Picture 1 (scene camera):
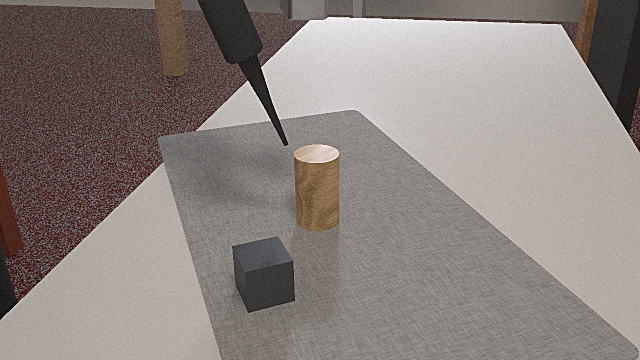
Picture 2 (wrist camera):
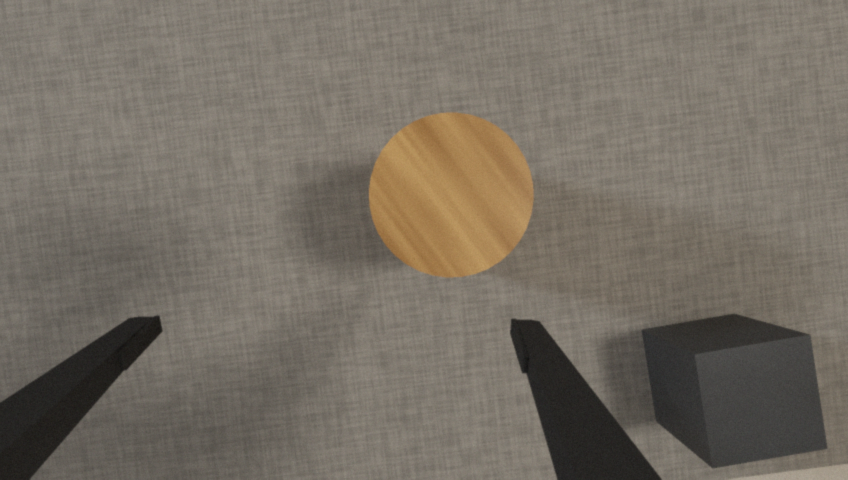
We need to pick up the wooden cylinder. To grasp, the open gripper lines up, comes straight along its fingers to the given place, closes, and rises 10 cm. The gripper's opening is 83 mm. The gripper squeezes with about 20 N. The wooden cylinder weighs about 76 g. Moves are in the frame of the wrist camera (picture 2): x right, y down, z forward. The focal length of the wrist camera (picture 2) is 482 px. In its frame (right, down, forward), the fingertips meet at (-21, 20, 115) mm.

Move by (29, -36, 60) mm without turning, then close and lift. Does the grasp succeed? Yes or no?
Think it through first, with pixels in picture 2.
Open fingertips: (331, 196) and (559, 198)
Their height above the table: 36 mm
Way in: clear.
The fingers overlap it by 45 mm from their tips.
Width at the pads: 45 mm
Once gripped, the pads press on it head-on.
Weight: about 76 g
Center of mass: (444, 202)
The pads can hold that.
Answer: Yes

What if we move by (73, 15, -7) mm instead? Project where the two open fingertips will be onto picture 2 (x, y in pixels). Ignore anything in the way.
(472, 395) and (844, 397)
